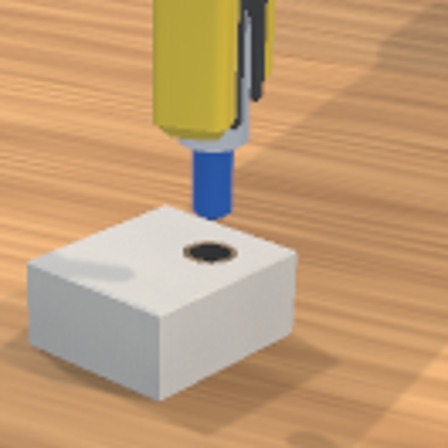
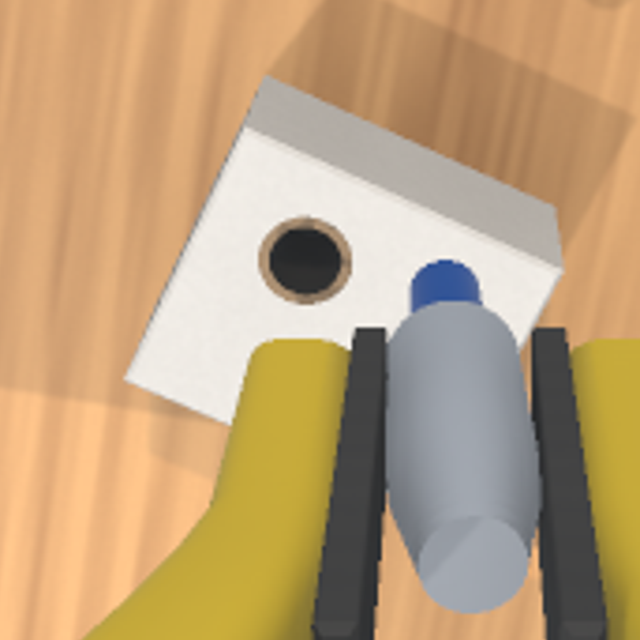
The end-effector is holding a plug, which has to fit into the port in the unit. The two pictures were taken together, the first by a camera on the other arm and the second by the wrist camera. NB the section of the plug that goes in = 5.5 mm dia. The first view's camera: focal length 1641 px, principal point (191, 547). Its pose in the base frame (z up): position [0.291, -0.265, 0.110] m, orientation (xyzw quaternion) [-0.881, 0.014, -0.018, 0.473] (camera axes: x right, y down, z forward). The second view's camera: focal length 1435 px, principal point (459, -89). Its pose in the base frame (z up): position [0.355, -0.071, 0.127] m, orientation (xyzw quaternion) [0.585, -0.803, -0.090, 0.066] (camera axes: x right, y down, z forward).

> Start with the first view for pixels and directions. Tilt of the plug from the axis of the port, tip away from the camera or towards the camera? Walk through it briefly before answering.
Tip at (212, 214)
10 mm back along its center line: (213, 144)
If it were straight, that would be at (214, 143)
The difference has a component of 1.5 px towards the camera
At about 2.6 px/mm, that's 1.5 / 2.6 = 0.6 mm
Its back end leans asin(0.6 / 10) = 3° that way, so its tip points away from the camera
So: Away
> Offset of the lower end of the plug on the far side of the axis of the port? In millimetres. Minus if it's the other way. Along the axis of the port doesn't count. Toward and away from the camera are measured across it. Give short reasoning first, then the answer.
The first view: tip at (212, 214), port at (210, 252)
The second view: tip at (444, 287), port at (305, 261)
Let g be the gap along the axis, d the offset away from the first view's camera, and s the offset to the right in the first view
s ≈ 0.2 mm
In the first view it looks 5.2 mm out along the axis: 0.92 g + 0.4 d = 5.2
In the second view it looks 11.0 mm across the axis (right is positive): -0.89 d - 0.46 s = 11.0
Solving: g = 11.1 mm, d = -12.5 mm
So: -12.5
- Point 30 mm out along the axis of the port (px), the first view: (215, 48)
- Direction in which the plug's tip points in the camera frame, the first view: [0.00, 0.80, 0.60]
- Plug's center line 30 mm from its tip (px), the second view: (470, 538)
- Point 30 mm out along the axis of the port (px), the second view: (257, 472)
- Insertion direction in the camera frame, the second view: [0.00, -0.22, 0.98]
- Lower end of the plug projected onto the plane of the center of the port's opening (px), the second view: (445, 225)
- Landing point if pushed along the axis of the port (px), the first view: (210, 288)
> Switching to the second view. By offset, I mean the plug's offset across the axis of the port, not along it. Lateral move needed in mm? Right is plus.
-11.5 mm
